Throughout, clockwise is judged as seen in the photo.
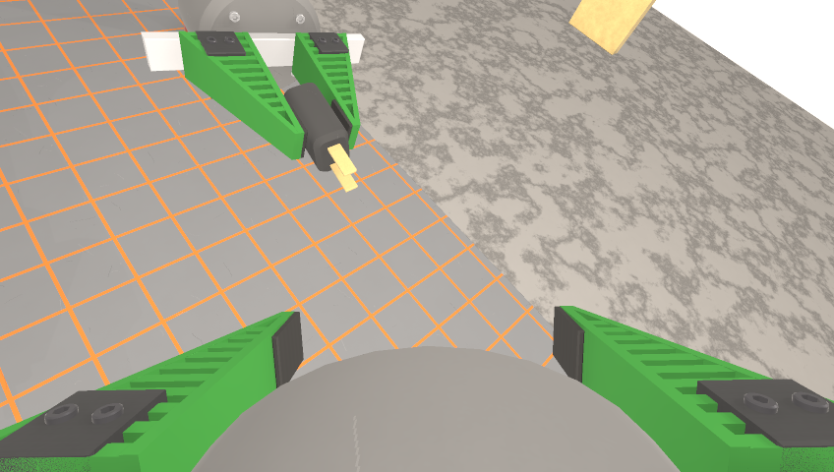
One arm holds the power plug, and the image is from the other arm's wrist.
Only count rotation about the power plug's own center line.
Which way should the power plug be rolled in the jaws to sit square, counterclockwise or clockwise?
Clockwise
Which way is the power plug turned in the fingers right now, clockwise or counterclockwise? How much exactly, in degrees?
16° counterclockwise
